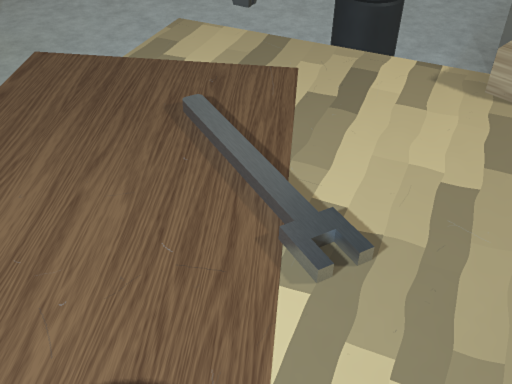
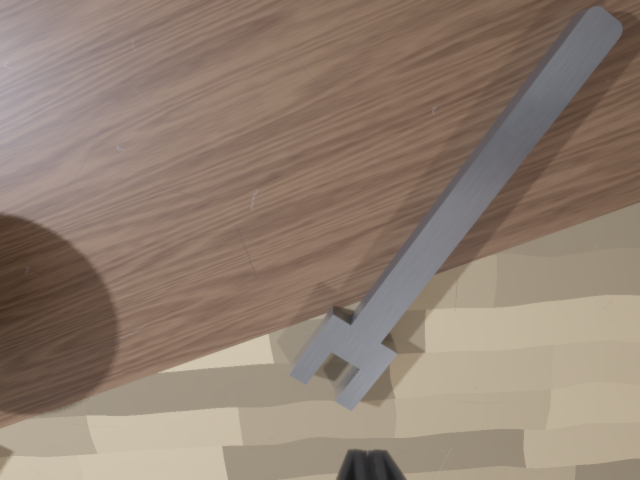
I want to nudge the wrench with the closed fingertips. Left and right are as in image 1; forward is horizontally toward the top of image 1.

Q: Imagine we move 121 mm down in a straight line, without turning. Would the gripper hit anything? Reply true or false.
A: false
